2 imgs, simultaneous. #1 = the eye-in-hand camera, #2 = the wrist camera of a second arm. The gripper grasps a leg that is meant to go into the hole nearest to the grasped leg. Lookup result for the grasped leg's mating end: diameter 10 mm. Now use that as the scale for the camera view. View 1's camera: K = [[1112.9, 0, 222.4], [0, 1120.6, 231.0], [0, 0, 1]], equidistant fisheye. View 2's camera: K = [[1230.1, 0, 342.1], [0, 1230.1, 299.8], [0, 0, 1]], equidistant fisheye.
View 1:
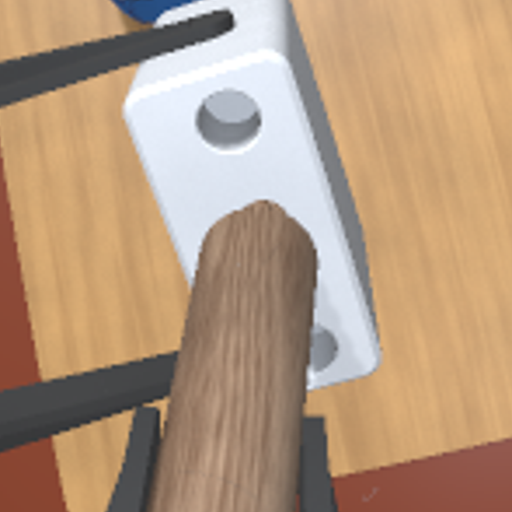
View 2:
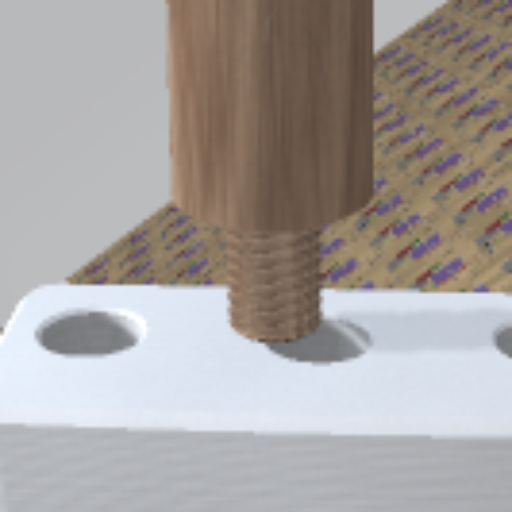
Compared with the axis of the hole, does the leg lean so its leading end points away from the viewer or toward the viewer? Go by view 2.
away

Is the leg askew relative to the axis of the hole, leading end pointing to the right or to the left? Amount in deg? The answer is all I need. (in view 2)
right, 1°

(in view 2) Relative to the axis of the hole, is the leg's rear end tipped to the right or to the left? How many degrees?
left, 1°
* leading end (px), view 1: (264, 223)
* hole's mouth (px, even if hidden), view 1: (270, 242)
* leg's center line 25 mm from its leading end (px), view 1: (254, 290)
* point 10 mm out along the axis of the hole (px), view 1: (270, 267)
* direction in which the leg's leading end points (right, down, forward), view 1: [0.10, -0.43, 0.90]
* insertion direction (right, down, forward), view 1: [0.05, -0.43, 0.90]
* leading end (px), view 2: (275, 321)
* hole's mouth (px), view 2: (319, 336)
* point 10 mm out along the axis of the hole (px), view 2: (320, 248)
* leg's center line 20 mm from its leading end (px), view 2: (271, 142)
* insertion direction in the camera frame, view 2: [-0.02, 0.91, 0.42]
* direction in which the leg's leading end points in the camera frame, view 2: [-0.01, 0.89, 0.46]
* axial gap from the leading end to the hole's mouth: 1.5 mm
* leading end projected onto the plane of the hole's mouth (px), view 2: (275, 334)
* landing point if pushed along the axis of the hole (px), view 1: (264, 220)

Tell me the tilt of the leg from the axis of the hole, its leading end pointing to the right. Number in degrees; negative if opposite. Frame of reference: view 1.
3
